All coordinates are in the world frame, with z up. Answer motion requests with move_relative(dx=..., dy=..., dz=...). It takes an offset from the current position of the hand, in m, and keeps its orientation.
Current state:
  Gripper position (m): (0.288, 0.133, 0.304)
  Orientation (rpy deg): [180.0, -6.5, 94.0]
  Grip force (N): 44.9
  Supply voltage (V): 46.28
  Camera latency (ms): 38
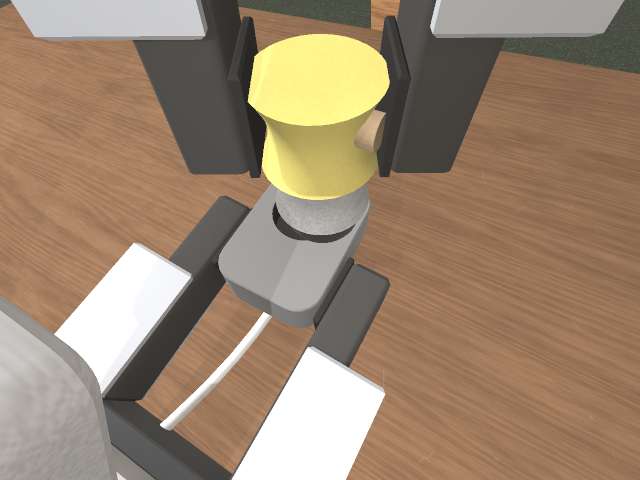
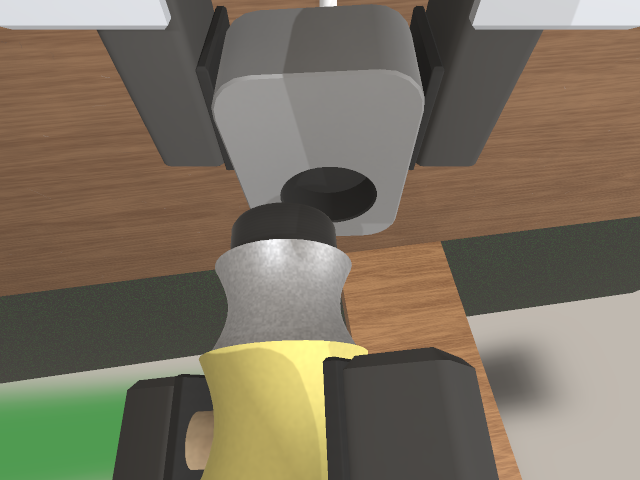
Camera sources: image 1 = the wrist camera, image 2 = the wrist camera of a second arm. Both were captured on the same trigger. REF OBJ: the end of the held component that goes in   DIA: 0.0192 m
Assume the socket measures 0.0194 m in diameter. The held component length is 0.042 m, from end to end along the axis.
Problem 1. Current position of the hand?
(0.288, 0.133, 0.304)
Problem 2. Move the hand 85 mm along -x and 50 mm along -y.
move_relative(dx=-0.085, dy=-0.050, dz=0.000)
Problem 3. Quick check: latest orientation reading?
[180.0, -6.5, 94.0]
